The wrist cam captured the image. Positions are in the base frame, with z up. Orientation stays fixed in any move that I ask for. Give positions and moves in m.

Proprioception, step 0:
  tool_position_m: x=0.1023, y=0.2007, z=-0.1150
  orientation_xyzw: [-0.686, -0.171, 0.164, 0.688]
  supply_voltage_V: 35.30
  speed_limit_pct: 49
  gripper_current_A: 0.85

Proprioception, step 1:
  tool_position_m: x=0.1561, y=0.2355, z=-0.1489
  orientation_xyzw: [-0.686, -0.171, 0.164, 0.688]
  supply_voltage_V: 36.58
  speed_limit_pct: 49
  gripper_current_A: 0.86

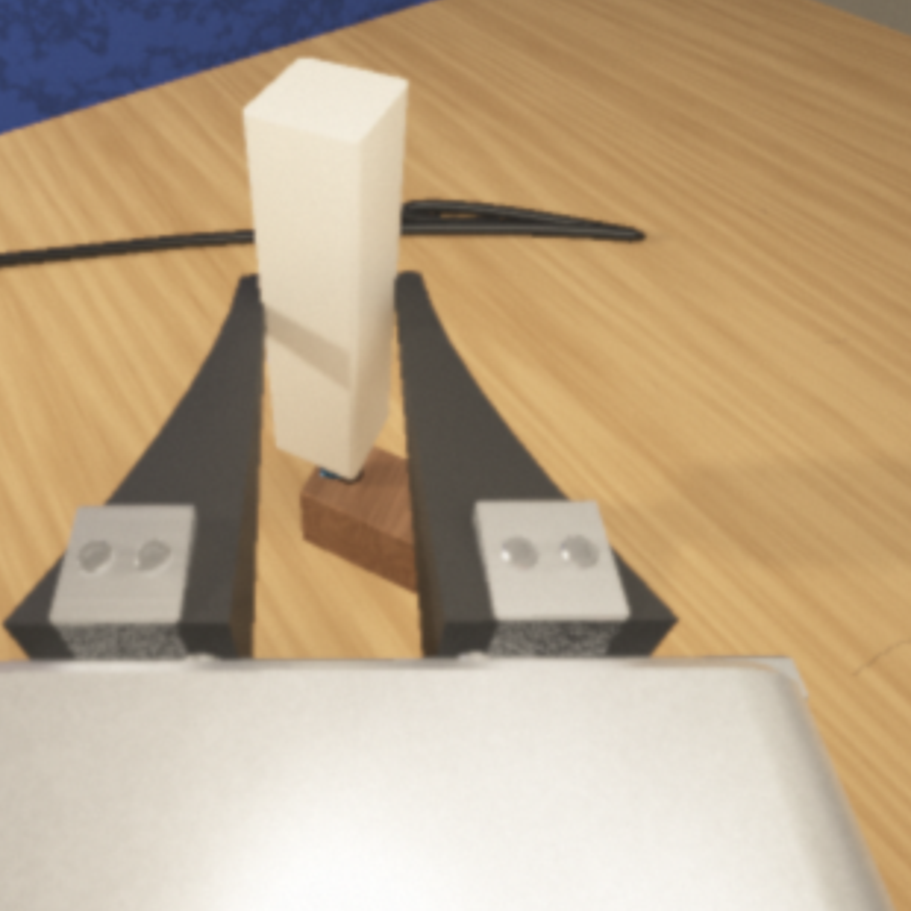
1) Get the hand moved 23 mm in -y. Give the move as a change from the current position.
x=0.0000, y=-0.0230, z=0.0000
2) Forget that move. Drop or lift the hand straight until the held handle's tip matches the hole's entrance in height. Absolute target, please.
x=0.1561, y=0.2355, z=-0.1527
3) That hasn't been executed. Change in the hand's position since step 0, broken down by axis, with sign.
x=0.0538, y=0.0348, z=-0.0339
